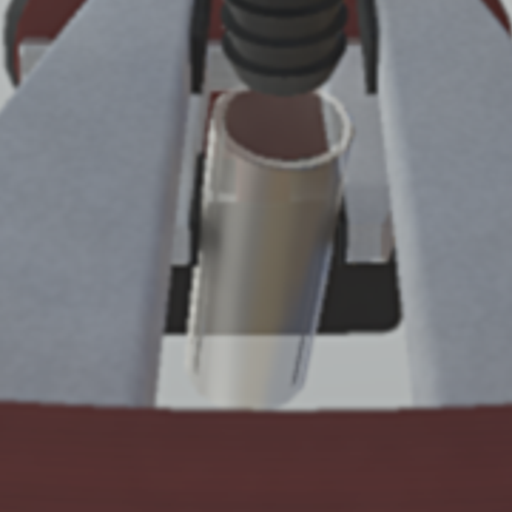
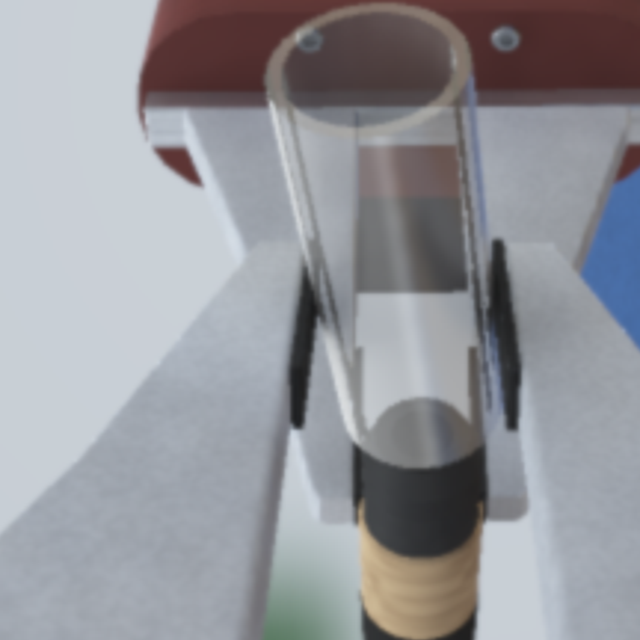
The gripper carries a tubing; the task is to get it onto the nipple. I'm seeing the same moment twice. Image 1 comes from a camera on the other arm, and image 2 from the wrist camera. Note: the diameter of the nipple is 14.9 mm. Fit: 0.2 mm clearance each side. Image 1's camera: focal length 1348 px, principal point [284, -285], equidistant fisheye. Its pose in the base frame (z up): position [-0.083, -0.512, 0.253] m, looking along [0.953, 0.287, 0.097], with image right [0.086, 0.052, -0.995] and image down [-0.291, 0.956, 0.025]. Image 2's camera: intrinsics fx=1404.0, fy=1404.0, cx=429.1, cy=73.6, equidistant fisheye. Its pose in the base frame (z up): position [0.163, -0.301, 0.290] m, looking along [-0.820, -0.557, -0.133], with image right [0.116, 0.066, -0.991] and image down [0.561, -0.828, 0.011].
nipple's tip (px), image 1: [284, 68]
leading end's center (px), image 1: [283, 121]
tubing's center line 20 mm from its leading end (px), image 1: [266, 232]
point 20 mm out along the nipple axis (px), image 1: [284, 198]
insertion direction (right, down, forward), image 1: [0.00, -0.95, -0.32]
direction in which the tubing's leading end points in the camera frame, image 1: [0.11, -0.92, -0.39]
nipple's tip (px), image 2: [422, 433]
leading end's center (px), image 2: [423, 402]
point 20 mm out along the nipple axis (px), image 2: [424, 318]
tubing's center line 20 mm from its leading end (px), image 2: [403, 286]
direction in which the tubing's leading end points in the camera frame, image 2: [0.09, 0.76, 0.65]
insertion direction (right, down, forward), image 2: [-0.01, 0.81, 0.59]
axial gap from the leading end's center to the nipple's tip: 11.2 mm
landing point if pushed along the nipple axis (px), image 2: [422, 464]
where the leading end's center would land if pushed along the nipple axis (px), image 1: [283, 47]
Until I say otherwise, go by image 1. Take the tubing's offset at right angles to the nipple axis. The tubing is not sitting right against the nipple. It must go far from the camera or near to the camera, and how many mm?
Near to the camera, by 4.6 mm.
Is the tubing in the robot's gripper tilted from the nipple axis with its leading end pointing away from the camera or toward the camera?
toward
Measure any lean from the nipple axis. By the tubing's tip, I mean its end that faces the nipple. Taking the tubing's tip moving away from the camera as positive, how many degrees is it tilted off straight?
-4°
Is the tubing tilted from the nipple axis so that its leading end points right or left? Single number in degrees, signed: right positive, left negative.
6
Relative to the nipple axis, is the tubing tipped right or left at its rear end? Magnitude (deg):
left, 6°
